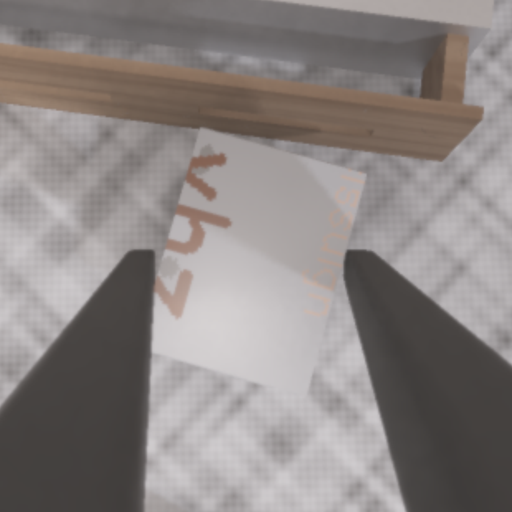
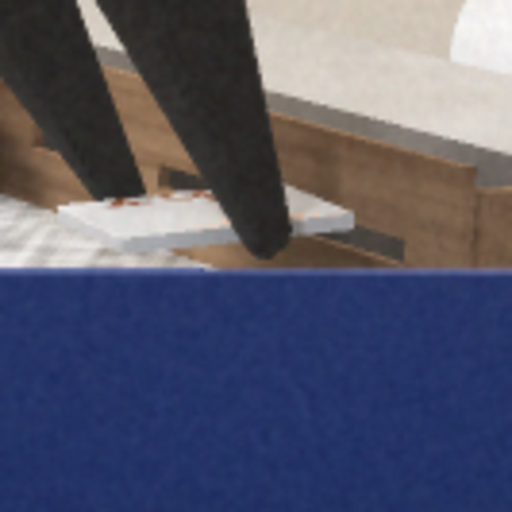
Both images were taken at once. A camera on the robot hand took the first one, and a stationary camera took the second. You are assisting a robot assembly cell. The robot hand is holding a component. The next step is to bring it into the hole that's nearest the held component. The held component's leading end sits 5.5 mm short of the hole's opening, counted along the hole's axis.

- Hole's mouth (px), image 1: x=285, y=121
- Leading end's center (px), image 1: x=283, y=150
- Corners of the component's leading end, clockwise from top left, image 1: x=200, y=126, x=367, y=172, x=365, y=174, x=200, y=129
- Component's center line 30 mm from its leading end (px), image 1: x=224, y=358
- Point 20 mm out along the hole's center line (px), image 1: x=268, y=256
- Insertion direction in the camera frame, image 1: [0.14, -0.97, 0.20]
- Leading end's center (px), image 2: x=317, y=204
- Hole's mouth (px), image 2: x=351, y=236
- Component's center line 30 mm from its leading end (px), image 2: x=103, y=228
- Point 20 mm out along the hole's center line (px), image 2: x=220, y=241
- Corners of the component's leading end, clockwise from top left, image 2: x=280, y=181, x=355, y=212, x=355, y=229, x=281, y=197
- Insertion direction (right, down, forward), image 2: [0.92, -0.01, 0.38]
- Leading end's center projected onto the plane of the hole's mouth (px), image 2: x=353, y=203
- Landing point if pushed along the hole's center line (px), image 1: x=287, y=113

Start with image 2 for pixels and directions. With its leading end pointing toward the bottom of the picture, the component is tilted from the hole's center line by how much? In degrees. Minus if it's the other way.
-4.1

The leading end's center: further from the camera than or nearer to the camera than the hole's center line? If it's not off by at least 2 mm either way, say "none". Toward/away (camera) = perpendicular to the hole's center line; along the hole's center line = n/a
none

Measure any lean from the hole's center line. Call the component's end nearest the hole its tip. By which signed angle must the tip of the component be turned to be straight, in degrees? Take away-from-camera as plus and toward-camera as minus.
+9.0°

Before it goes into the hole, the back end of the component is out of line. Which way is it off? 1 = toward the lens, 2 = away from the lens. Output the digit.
2
